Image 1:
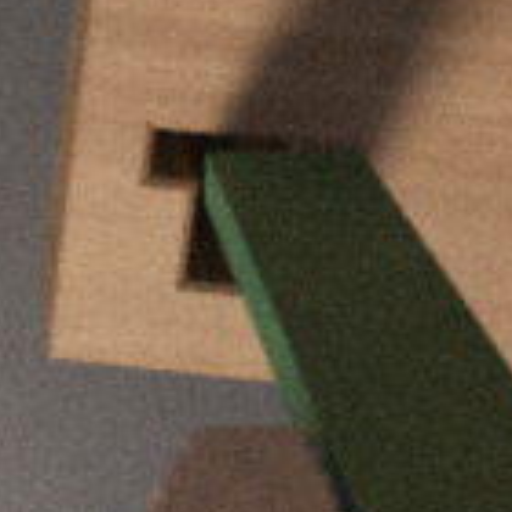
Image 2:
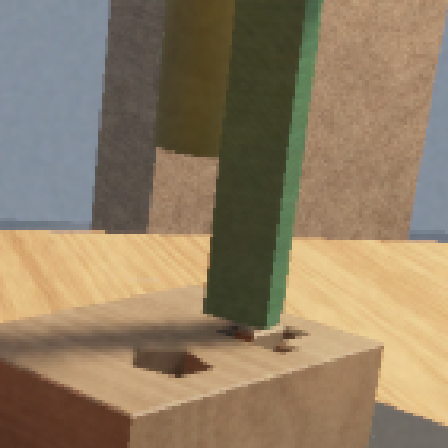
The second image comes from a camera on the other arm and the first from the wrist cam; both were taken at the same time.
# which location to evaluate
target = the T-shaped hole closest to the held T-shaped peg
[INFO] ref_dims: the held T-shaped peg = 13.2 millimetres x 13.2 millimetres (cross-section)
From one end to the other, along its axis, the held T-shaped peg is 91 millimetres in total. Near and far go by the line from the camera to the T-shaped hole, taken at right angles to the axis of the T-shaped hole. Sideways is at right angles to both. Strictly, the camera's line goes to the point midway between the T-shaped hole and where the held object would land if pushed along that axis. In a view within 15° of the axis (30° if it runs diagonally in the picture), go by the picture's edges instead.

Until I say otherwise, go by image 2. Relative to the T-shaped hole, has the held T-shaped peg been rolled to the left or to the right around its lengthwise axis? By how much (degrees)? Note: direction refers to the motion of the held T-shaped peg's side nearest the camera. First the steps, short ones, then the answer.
Across its tip, its midline runs from (222, 307) to (285, 323)
Matched to the T-shaped hole, that would run from (224, 306) to (283, 324)
So it's rolled about 6° to the right
=> Right, 6 degrees
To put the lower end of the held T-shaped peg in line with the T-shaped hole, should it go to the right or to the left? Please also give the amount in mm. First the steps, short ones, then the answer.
Tip at (253, 315), T-shaped hole at (272, 335)
Gap along the axis ≈ 2.5 mm
Pushed straight in, it lands at (251, 328)
Its miss has a component of 22.1 px to the left
Scale that way ≈ 5.64 px/mm
Offset = 22.1 / 5.64 = 3.9 mm
=> Right, 3.9 mm
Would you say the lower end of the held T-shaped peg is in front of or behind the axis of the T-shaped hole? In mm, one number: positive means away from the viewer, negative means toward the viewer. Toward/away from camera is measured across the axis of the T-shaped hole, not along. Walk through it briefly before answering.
Image 2: tip at (253, 315), T-shaped hole at (272, 335)
Image 1: tip at (281, 226), T-shaped hole at (222, 211)
Let g be the gap along the axis, d the offset away from image 2's camera, and s the offset to the right in image 2
s ≈ -3.9 mm
In image 2 it looks 3.2 mm out along the axis: 0.96 g + 0.28 d = 3.2
In image 1 it looks 2.9 mm out along the axis: 0.28 g + 0.95 d + 0.15 s = 2.9
Solving: g = 2.5 mm, d = 2.9 mm
=> 2.9
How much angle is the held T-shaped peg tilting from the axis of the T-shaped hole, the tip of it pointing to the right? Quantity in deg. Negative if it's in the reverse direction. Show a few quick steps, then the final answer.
Tip at (253, 315)
50 mm back along its center line: (287, 30)
If it were straight, that would be at (291, 30)
The difference has a component of 3.5 px to the left
At about 6.05 px/mm, that's 3.5 / 6.05 = 0.6 mm
Its back end leans asin(0.6 / 50) = 1° that way, so its tip points to the right
=> 1
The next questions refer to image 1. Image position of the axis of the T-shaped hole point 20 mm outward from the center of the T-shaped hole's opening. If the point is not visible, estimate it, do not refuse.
(246, 279)
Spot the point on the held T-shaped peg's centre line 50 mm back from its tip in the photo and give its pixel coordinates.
(384, 437)
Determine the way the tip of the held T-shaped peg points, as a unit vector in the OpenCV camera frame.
[0.04, -0.24, 0.97]
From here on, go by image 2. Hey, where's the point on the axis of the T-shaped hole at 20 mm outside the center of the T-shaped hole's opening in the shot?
(288, 225)
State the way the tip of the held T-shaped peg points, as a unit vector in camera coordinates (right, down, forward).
[-0.05, 0.95, 0.31]
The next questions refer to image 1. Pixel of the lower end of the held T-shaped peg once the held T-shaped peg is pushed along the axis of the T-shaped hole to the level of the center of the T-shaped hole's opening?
(278, 219)
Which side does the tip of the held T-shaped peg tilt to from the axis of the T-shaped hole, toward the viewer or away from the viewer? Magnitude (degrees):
0 degrees
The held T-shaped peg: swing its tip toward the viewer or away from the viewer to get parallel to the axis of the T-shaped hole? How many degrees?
0 degrees
